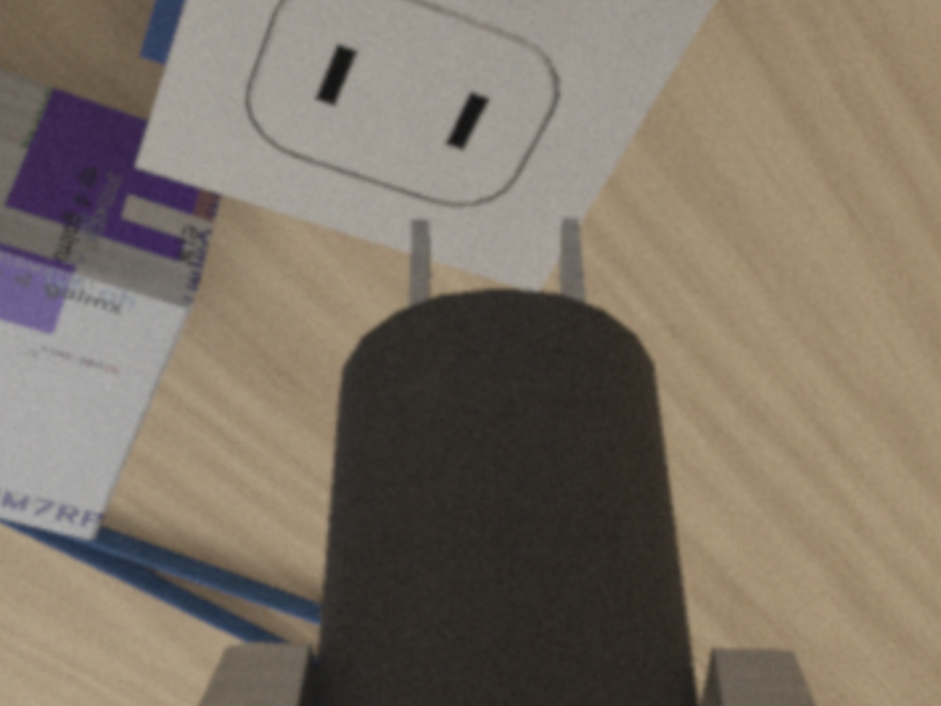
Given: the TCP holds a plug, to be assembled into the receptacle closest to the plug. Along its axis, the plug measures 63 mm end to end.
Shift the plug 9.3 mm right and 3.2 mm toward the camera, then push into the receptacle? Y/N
No. That move goes the wrong way. Swing the plug's back end 3° left, pivoting on its tip. Turn it 22° clockwise, as seen from its back end. Shift the plug 9.3 mm left and 3.2 mm toward the camera. Then push it straight in.
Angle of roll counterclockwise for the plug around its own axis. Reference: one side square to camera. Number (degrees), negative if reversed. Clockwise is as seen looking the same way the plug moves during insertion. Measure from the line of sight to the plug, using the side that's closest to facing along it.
-1
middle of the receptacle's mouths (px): (402, 99)
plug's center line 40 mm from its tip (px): (505, 645)
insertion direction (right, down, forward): [-0.03, -0.71, 0.71]
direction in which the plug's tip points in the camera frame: [-0.07, -0.70, 0.71]
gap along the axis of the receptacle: 15.0 mm
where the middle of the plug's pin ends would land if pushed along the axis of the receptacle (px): (500, 136)
